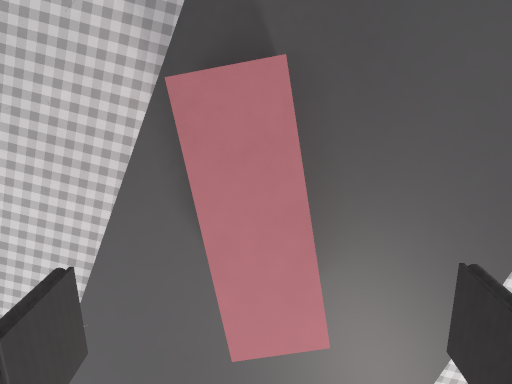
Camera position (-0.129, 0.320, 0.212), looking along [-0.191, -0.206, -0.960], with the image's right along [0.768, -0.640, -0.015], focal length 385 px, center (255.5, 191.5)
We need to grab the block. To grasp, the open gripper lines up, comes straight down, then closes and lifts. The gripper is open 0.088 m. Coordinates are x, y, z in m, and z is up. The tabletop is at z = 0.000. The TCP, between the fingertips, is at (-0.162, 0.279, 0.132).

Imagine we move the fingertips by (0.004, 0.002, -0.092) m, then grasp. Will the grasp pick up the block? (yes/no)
yes

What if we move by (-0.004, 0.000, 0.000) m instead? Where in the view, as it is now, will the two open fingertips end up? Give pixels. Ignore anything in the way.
(70, 320) and (437, 317)

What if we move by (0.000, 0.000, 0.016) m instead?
(46, 356) and (490, 354)

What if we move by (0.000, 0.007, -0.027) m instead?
(104, 243) and (396, 240)

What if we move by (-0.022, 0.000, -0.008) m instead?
(38, 340) and (365, 338)

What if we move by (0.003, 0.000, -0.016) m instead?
(114, 272) and (433, 270)
